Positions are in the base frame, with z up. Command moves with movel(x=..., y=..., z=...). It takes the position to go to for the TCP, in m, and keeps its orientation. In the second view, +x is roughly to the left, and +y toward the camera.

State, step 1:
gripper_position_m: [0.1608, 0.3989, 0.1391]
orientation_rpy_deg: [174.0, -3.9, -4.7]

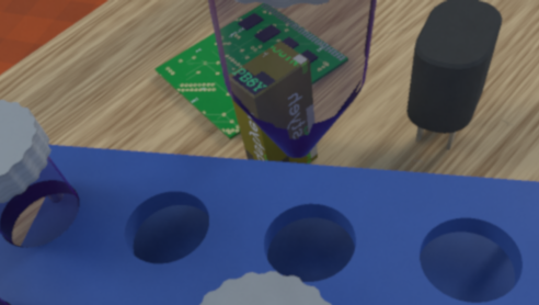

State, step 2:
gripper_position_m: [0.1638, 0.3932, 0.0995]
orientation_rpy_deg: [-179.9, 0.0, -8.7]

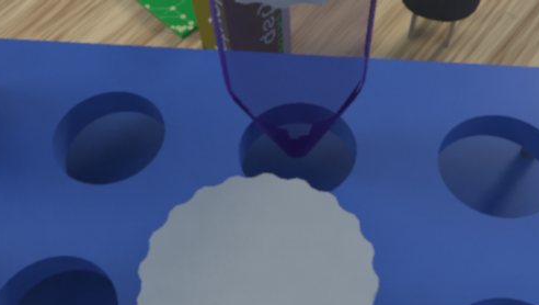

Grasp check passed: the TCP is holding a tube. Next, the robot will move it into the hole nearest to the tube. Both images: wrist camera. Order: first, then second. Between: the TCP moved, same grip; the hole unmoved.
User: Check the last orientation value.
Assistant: [-179.9, 0.0, -8.7]

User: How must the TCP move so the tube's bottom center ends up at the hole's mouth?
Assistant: movel(x=0.1638, y=0.3931, z=0.0980)
